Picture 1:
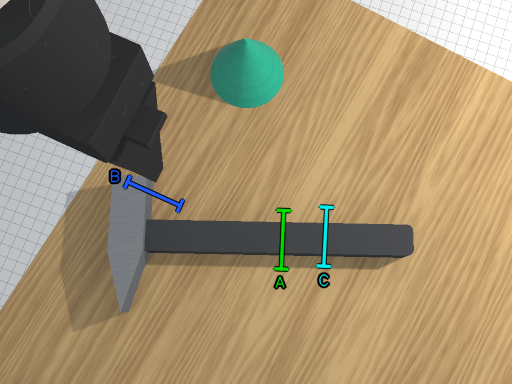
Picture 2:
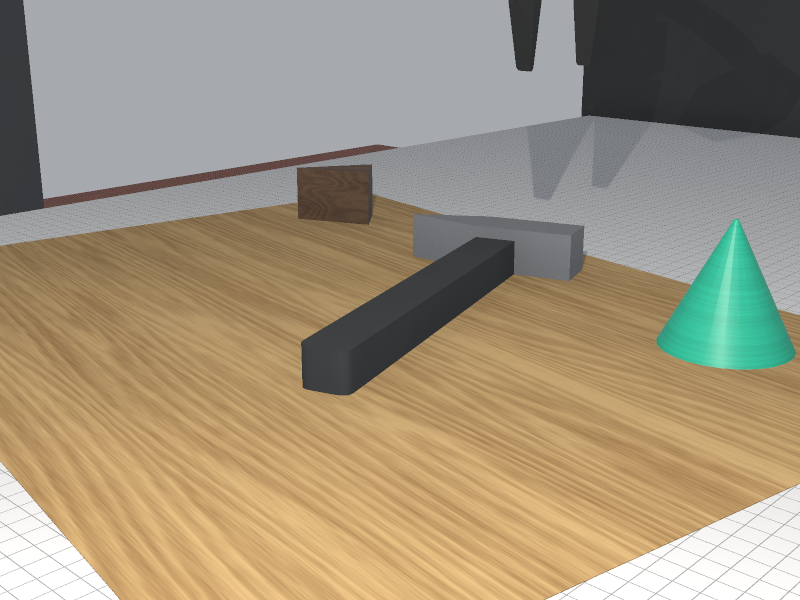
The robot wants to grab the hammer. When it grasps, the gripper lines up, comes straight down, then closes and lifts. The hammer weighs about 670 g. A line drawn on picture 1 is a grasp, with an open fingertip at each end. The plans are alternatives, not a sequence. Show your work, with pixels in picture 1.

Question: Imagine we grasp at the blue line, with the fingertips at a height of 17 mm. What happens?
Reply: Open fingertips: [127, 181] and [180, 205]
Way in: a finger hits the hammer at [126, 175].
Answer: A finger hits the hammer on the way in.

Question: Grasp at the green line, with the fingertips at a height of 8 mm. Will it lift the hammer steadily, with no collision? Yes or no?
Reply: Open fingertips: [281, 268] and [283, 210]
Way in: clear.
The fingers overlap it by 14 mm from their tips.
Width at the pads: 26 mm
Once gripped, the pads press on it head-on.
Weight: about 670 g
Center of mass: [147, 231], 117 mm horizontally from the middle of where it's gripped
That's more twist than the pads can resist.
Answer: No
